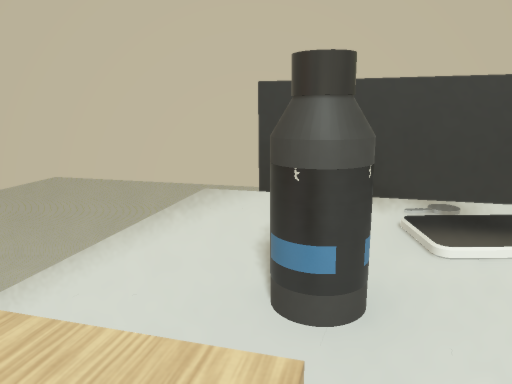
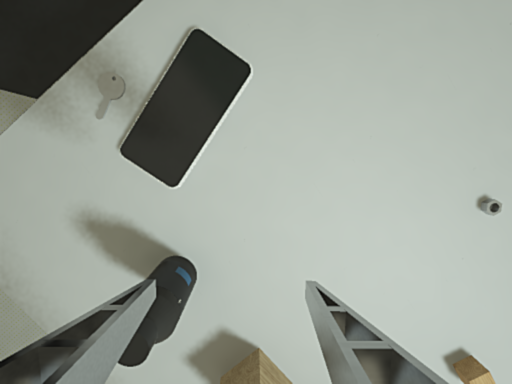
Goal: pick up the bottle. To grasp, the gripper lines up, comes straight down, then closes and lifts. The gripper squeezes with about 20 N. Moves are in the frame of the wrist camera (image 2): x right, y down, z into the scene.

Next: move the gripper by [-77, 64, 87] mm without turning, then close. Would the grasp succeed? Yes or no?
Yes
